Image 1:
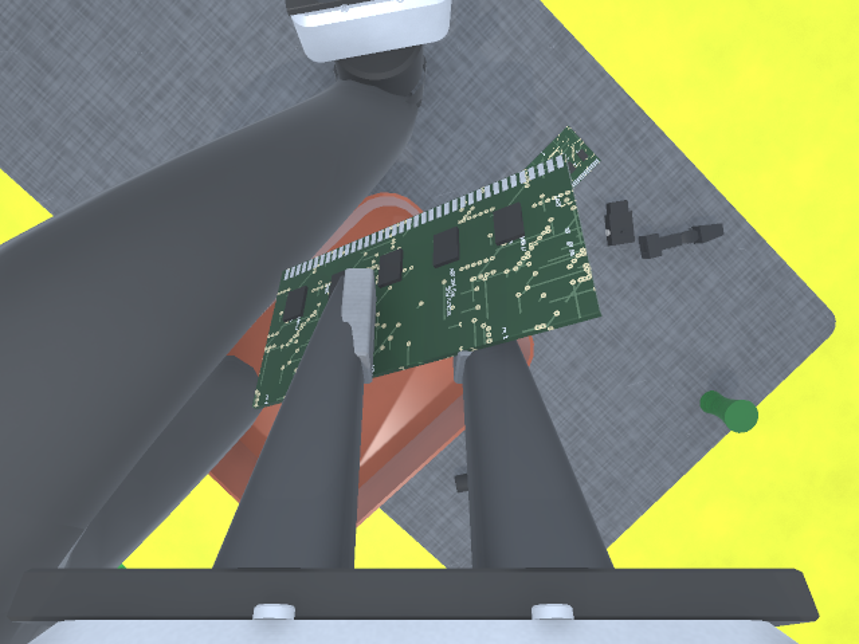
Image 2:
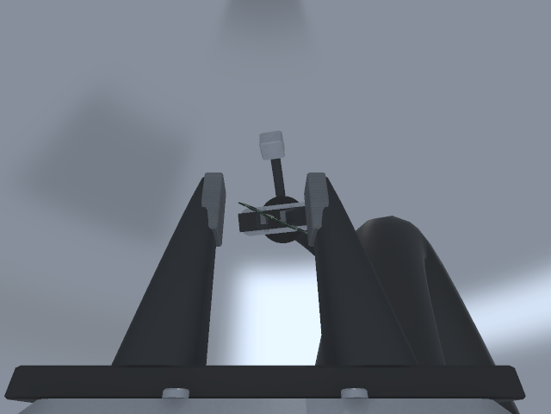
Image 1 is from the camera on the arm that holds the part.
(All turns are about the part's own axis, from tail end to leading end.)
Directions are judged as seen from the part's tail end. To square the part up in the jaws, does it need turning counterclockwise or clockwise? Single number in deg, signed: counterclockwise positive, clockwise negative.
-31
